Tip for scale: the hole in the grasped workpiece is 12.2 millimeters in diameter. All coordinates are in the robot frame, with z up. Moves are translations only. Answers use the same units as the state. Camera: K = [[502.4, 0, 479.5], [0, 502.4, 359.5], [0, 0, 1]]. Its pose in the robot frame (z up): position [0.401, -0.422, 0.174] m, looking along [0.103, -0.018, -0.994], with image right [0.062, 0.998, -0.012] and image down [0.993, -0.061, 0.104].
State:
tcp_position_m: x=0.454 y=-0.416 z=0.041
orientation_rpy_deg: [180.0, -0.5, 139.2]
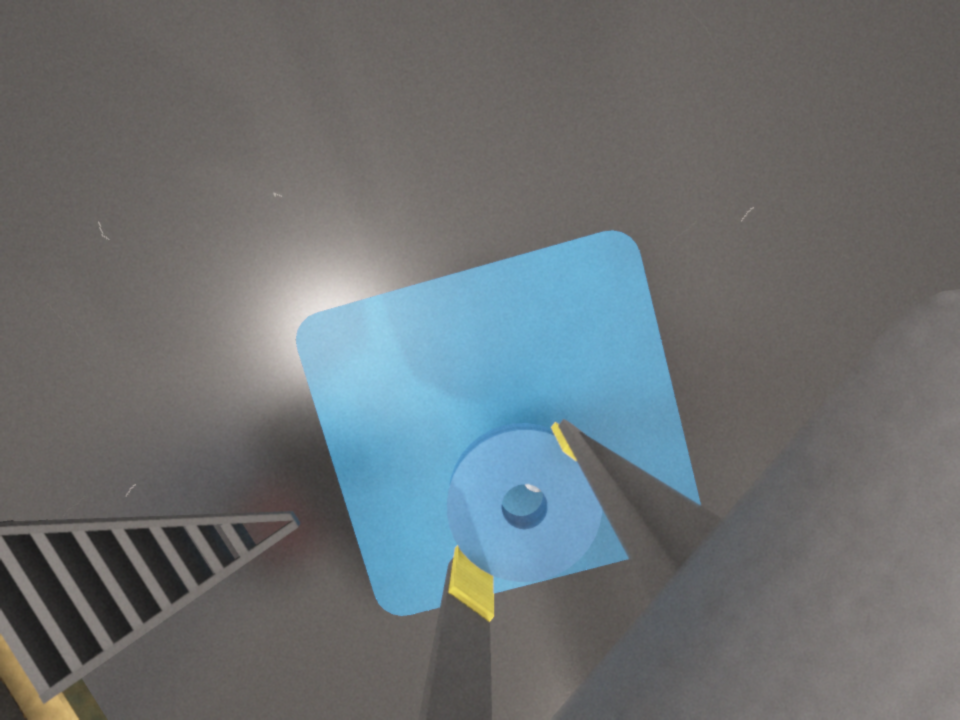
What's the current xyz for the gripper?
x=0.454 y=-0.416 z=0.041
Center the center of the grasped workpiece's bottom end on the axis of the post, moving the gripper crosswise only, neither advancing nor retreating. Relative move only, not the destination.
x=-0.002 y=0.005 z=0.000
